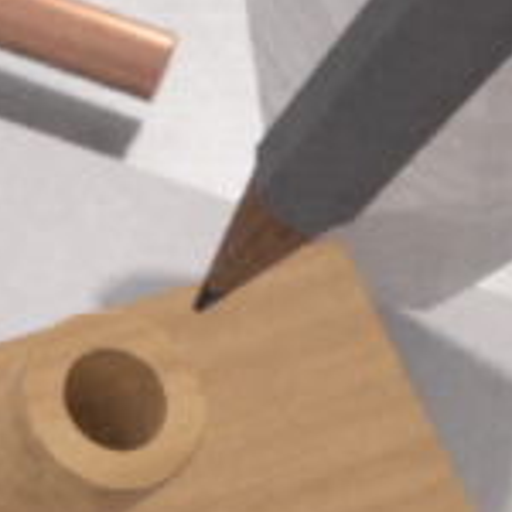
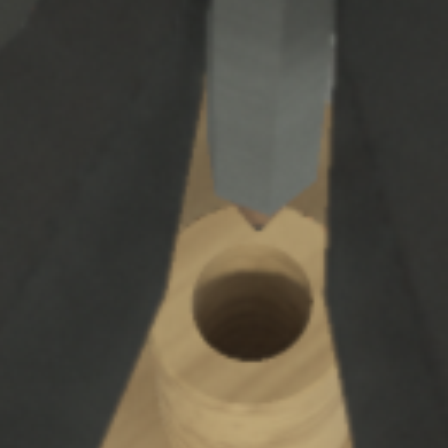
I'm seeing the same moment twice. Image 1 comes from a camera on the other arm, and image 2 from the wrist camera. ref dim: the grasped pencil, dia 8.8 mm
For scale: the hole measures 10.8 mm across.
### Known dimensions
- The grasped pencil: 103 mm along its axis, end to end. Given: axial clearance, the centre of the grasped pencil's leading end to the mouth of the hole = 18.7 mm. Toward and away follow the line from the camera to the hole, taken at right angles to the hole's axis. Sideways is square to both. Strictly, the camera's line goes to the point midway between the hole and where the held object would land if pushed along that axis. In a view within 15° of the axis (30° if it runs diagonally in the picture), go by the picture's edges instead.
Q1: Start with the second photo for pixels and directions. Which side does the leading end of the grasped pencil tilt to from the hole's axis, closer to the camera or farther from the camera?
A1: farther

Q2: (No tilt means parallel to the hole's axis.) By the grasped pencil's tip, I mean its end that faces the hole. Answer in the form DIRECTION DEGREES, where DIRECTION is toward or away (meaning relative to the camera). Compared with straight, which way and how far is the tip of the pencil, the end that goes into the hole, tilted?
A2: away 4

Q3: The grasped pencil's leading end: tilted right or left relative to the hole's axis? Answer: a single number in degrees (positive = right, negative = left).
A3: -1
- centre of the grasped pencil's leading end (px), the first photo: [197, 308]
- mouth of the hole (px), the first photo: [115, 399]
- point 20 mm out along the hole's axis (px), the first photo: [212, 304]
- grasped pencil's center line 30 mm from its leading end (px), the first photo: [411, 58]
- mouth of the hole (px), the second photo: [252, 301]
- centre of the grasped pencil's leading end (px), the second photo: [258, 225]
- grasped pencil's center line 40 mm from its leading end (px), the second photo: [267, 48]
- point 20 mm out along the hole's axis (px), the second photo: [248, 220]
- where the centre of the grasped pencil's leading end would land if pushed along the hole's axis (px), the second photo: [260, 301]
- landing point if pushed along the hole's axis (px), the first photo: [108, 396]
